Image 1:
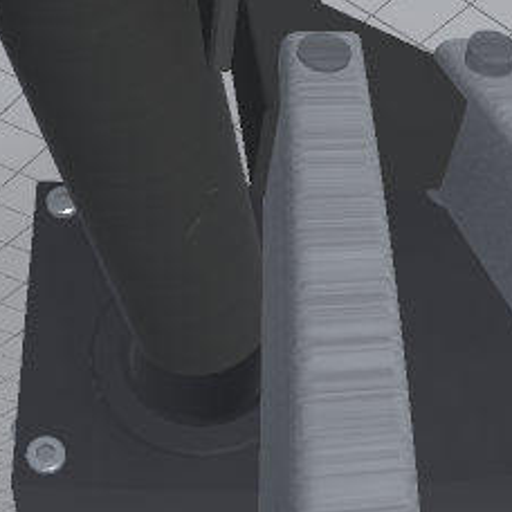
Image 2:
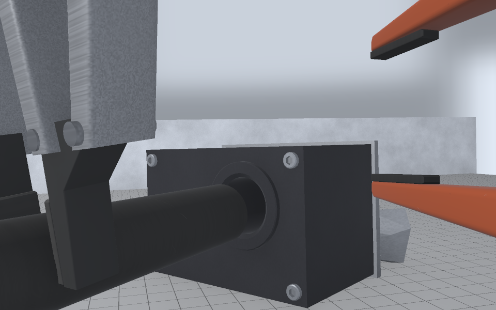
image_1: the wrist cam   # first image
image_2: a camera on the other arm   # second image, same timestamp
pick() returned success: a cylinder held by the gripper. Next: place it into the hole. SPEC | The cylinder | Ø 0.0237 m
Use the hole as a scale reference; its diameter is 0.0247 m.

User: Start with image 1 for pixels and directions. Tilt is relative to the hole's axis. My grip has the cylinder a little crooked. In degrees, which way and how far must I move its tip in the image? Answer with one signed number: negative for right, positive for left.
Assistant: 13°
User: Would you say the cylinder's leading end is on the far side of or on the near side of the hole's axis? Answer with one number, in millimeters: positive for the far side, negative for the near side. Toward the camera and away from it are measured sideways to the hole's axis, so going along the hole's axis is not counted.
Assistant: 1
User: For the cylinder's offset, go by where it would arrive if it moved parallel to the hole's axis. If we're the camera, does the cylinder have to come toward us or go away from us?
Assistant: toward us
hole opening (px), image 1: (200, 353)
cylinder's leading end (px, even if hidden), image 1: (202, 316)
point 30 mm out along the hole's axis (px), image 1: (215, 266)
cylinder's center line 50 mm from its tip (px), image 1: (143, 138)
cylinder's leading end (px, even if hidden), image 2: (223, 212)
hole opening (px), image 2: (240, 205)
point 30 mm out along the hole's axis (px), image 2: (188, 214)
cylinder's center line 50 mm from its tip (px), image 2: (145, 234)
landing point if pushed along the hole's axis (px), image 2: (241, 209)
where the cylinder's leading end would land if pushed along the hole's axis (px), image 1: (197, 346)
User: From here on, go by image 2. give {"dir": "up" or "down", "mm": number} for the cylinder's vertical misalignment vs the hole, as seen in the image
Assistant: {"dir": "down", "mm": 1}
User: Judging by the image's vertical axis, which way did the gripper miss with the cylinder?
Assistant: Down
